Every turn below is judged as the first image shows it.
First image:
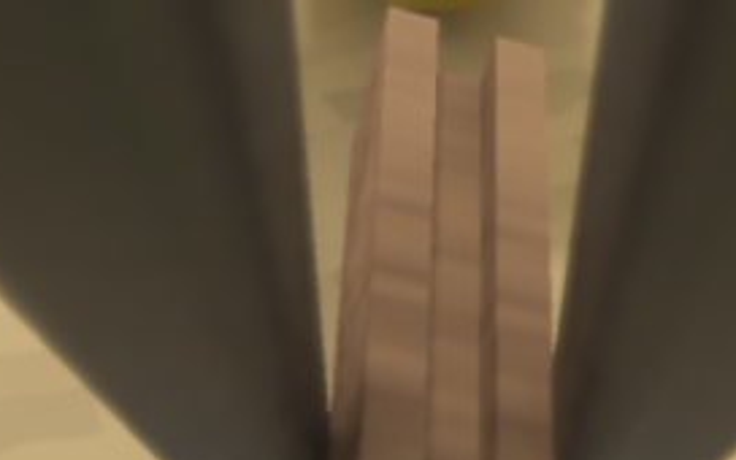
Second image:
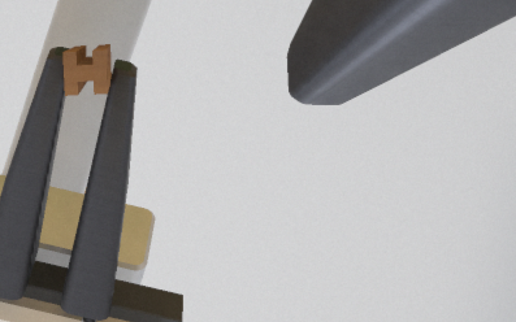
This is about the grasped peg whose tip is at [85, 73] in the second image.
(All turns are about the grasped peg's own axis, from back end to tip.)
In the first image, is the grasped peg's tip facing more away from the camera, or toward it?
away
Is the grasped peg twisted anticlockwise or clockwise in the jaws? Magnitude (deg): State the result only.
clockwise, 15.0 deg
